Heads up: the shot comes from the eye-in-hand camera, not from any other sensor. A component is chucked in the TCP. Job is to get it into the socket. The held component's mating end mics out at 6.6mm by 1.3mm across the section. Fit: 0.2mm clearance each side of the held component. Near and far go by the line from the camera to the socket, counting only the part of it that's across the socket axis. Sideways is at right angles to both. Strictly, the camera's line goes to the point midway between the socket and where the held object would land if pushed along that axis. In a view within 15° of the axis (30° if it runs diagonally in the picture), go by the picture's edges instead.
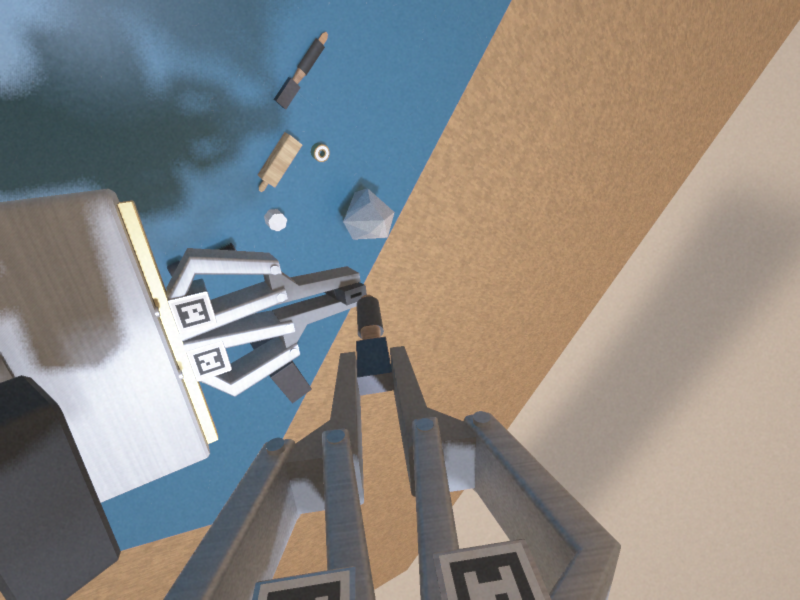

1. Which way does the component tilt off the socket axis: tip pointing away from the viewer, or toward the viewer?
Away
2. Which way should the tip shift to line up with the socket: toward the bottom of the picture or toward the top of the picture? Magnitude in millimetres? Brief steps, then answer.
Tip at (366, 295), socket at (356, 295)
Gap along the axis ≈ 7.8 mm
Pushed straight in, it lands at (359, 291)
Its miss has a component of 4.7 px toward the top of the picture
Scale that way ≈ 1.76 px/mm
Offset = 4.7 / 1.76 = 2.7 mm
Answer: Down, 2.7 mm
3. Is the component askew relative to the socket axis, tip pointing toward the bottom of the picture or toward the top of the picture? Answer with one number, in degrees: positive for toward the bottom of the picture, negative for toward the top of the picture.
-19
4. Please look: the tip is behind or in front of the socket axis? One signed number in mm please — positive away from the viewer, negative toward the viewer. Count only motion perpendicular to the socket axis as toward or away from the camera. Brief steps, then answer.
Tip at (366, 295), socket at (356, 295)
Gap along the axis ≈ 7.8 mm
Pushed straight in, it lands at (359, 291)
Its miss has a component of 1.4 px away from the viewer
Scale that way ≈ 1.46 px/mm
Offset = 1.4 / 1.46 = 1.0 mm
Answer: 1.0
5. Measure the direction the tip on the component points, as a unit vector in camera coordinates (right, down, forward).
[-0.12, -0.39, 0.91]
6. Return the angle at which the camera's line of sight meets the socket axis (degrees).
34°
